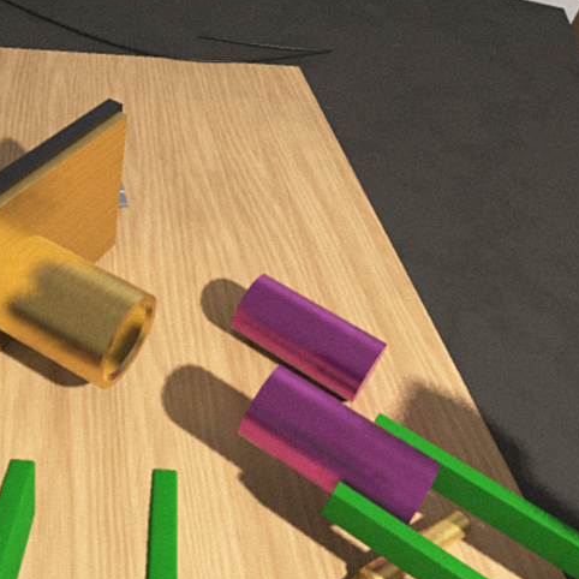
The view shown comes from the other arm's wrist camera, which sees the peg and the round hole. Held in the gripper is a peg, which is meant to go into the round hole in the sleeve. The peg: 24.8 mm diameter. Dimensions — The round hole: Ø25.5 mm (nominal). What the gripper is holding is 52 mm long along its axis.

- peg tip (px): (260, 399)
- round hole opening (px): (128, 341)
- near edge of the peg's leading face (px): (254, 396)
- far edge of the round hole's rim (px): (138, 346)
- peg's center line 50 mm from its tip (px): (411, 496)
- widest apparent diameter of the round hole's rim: 79 px
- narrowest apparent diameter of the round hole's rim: 23 px
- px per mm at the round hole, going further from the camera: 0.9
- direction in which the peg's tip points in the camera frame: [-0.80, -0.47, 0.36]
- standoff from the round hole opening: 45.3 mm
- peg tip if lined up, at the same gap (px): (253, 410)
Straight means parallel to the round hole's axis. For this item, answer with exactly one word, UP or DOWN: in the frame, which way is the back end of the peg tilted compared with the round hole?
DOWN
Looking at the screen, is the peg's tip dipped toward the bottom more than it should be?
No
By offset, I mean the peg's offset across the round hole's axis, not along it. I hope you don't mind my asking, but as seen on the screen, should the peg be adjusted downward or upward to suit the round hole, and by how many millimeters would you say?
Downward, 3.9 mm
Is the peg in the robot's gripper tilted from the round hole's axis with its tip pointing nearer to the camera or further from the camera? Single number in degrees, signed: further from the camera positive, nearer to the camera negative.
3
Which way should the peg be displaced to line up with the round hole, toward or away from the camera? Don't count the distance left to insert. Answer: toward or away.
toward
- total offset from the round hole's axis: 5.1 mm
